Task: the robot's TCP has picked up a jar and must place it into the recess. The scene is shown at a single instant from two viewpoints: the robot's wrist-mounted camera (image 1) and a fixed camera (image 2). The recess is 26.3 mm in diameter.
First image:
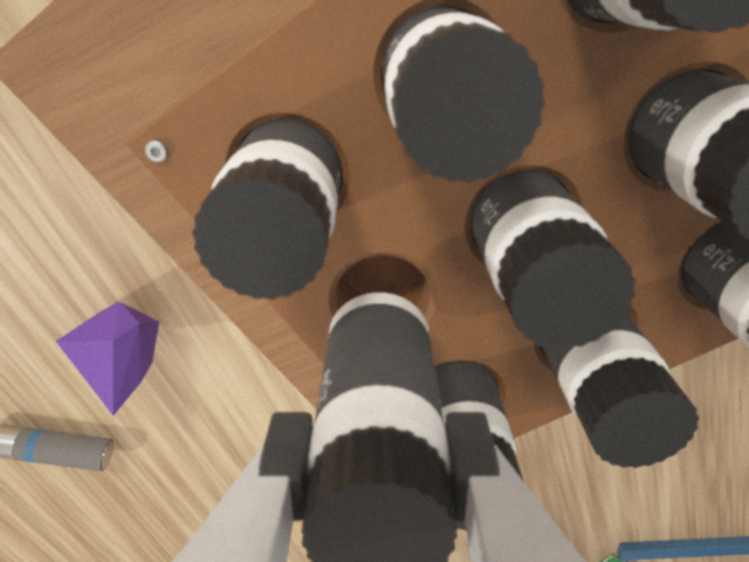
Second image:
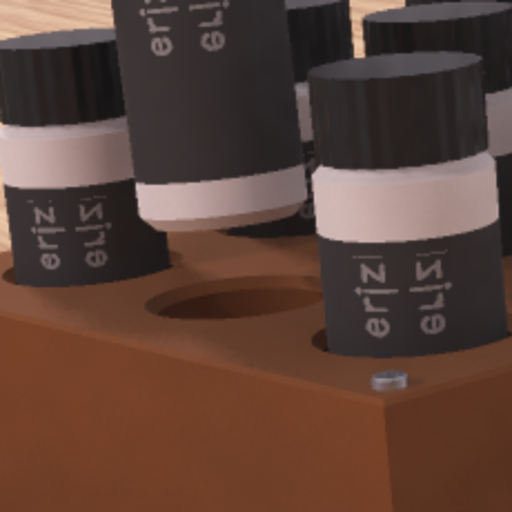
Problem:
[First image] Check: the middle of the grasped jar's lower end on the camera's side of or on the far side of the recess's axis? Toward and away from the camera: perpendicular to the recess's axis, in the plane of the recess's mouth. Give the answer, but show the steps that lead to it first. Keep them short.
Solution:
The first image: leading end at (379, 333), recess at (383, 300)
The second image: leading end at (225, 219), recess at (242, 296)
Let g be the gap along the axis, d the offset away from the first image's camera, and s the offset to the right in the first image
s ≈ -1.4 mm
In the first image it looks 8.2 mm out along the axis: 0.53 g + 0.85 d + 0.01 s = 8.2
In the second image it looks 11.5 mm out along the axis: 0.98 g - 0.21 d + 0.01 s = 11.5
Solving: g = 12.2 mm, d = 2.1 mm
=> Far side
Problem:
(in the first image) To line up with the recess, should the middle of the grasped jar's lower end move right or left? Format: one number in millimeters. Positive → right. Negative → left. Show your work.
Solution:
Leading end at (379, 333), recess at (383, 300)
Gap along the axis ≈ 12.2 mm
Pushed straight in, it lands at (378, 307)
Its miss has a component of 5.0 px left
Scale that way ≈ 3.65 px/mm
Offset = 5.0 / 3.65 = 1.4 mm
=> 1.4
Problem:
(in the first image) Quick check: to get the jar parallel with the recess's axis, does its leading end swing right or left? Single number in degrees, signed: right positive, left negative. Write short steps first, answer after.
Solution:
Leading end at (379, 333)
50 mm back along its center line: (379, 488)
If it were straight, that would be at (384, 502)
The difference has a component of 4.5 px left
At about 5.85 px/mm, that's 4.5 / 5.85 = 0.8 mm
Its tail end leans asin(0.8 / 50) = 1° that way, so its leading end points right
=> -1
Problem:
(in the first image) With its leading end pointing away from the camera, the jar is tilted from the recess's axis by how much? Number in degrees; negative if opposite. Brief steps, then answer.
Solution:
If it were straight, the jar would be seen about 35° from end-on
It's seen about 32° from end-on
Its tail end leans 35 - 32 = 3° towards the camera, so its leading end points away from the camera
=> 3
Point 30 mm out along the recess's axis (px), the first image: (386, 371)
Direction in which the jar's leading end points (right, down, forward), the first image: [0.00, -0.44, 0.90]
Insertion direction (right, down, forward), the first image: [-0.02, -0.50, 0.87]
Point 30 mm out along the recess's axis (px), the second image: (221, 97)
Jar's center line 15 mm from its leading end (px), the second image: (212, 118)
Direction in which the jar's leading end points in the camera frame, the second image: [0.11, 0.96, 0.25]
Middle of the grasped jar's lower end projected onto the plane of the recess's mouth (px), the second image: (234, 300)
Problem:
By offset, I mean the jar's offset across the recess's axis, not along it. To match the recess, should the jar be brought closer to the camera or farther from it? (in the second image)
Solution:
Farther
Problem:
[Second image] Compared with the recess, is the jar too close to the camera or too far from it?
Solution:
Too close
